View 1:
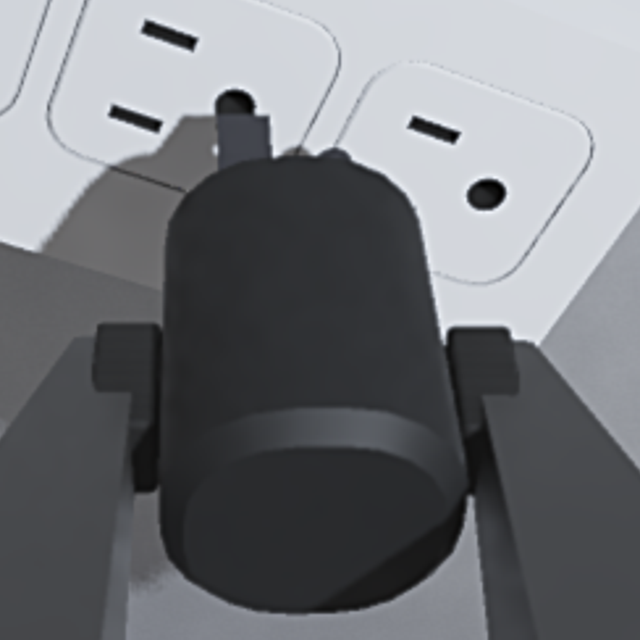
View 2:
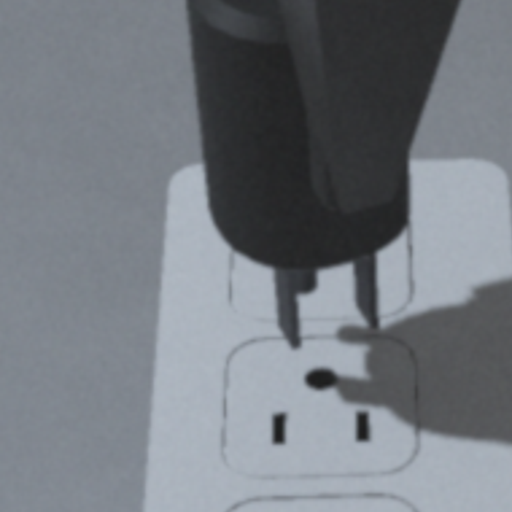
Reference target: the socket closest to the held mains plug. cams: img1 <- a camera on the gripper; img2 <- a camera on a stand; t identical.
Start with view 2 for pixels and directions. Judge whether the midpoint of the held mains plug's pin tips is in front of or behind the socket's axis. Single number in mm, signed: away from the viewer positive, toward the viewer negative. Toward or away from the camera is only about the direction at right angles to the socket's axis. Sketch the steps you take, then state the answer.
View 2: tip at (316, 309), socket at (321, 404)
View 1: tip at (284, 161), socket at (191, 91)
Let g be the gap along the axis, d the offset away from view 2's camera, and s the offset to the right in view 2
s ≈ 0.4 mm
In view 2 it looks 14.7 mm out along the axis: 0.74 g + 0.68 d = 14.7
In view 1 it looks 11.9 mm across the axis (right is positive): 0.97 d - 0.25 s = 11.9
Solving: g = 8.5 mm, d = 12.4 mm
Final answer: 12.4

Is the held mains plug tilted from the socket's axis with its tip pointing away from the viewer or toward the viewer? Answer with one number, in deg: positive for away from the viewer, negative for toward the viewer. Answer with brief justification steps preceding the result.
If it were straight, the held mains plug would be seen about 50° from end-on
It's seen about 52° from end-on
Its rear end leans 52 - 50 = 2° away from the viewer, so its tip points toward the viewer
Final answer: -2

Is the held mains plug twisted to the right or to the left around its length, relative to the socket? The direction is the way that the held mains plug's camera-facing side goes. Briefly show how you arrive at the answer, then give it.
Across its tip, its midline runs from (273, 320) to (359, 297)
Matched to the socket, that would run from (270, 310) to (362, 308)
So it's rolled about 21° to the right
Final answer: Right
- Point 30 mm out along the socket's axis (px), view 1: (181, 241)
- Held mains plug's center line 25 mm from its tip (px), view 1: (295, 296)
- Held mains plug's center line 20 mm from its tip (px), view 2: (309, 202)
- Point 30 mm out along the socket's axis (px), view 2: (309, 251)
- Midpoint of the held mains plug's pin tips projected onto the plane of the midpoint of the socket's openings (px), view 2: (319, 350)
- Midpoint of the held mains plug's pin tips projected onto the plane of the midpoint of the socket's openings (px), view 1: (283, 122)

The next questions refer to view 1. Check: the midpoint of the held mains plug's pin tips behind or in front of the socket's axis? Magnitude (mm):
4.2 mm behind

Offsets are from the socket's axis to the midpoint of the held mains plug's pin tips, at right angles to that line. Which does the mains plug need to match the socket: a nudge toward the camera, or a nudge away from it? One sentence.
It needs a nudge toward the camera.
